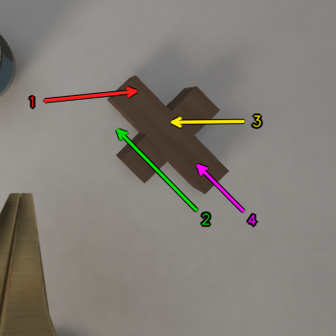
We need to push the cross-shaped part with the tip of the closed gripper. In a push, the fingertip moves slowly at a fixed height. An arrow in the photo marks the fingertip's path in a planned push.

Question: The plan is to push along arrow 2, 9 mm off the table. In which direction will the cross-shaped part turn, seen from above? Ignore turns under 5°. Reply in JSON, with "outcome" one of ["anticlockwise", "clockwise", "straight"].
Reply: {"outcome": "clockwise"}
